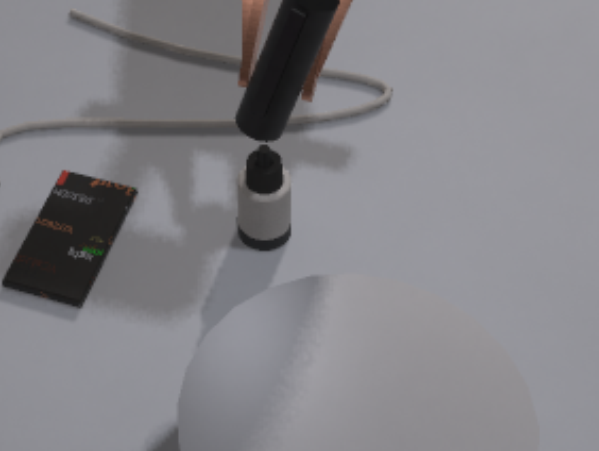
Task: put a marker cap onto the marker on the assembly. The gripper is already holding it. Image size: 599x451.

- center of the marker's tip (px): (264, 148)
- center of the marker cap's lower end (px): (258, 124)
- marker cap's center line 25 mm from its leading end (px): (282, 68)
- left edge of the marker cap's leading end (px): (234, 118)
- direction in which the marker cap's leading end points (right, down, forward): [-0.24, 0.76, 0.60]
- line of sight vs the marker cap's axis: 50°
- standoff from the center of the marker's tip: 15.8 mm
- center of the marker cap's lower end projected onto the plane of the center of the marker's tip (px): (259, 157)
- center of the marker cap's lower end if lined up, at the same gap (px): (264, 115)
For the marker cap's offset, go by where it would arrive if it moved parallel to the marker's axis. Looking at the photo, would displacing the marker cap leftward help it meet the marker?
No
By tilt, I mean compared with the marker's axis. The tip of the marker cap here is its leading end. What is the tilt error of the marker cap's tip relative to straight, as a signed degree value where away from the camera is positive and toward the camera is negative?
-4°
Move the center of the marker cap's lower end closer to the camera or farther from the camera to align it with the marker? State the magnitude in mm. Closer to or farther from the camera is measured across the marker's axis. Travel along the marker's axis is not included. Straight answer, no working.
4.1 mm farther
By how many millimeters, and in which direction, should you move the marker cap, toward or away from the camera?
4.1 mm away from the camera
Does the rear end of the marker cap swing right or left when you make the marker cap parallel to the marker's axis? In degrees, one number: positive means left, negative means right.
+18
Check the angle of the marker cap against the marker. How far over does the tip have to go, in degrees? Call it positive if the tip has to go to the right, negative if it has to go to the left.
+18°
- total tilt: 18°
